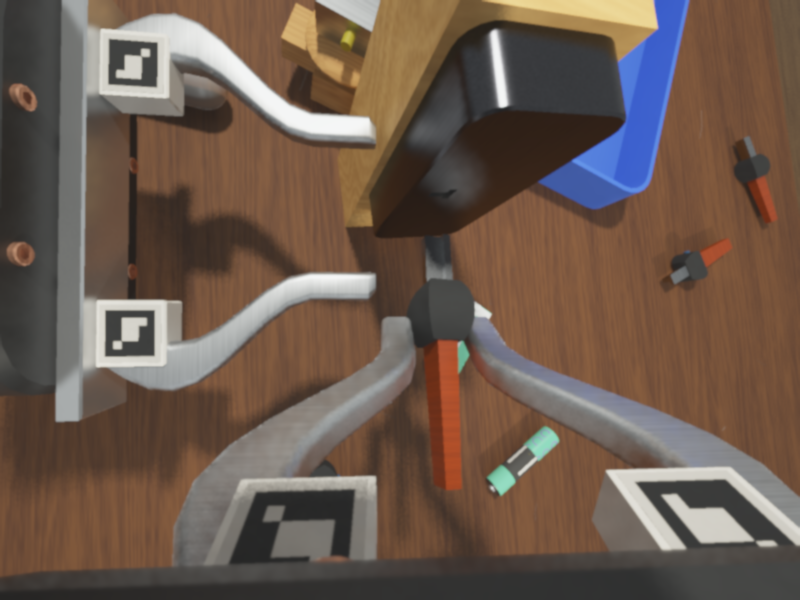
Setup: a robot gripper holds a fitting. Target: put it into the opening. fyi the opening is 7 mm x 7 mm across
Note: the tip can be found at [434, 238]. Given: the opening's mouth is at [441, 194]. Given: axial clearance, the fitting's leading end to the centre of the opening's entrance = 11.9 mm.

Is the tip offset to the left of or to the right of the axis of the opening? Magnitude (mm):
3.6 mm left
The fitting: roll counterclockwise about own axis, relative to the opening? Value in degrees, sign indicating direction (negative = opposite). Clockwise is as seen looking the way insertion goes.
-0.8
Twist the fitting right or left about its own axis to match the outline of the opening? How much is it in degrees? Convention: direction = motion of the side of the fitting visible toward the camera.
0.8° left
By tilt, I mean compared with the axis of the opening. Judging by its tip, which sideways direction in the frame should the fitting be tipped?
Left
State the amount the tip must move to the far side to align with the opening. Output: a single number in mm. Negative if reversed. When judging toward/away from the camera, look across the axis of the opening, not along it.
-1.3
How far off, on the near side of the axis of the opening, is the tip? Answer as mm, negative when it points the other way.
-1.3
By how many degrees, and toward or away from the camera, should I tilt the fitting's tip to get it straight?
15.3 degrees, toward the camera.
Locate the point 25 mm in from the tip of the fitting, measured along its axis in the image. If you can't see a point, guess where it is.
[438, 323]
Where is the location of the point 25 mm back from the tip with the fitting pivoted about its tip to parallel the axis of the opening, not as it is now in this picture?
[445, 325]
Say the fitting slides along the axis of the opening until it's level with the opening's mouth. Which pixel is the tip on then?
[428, 197]
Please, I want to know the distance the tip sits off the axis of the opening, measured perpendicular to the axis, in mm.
3.8
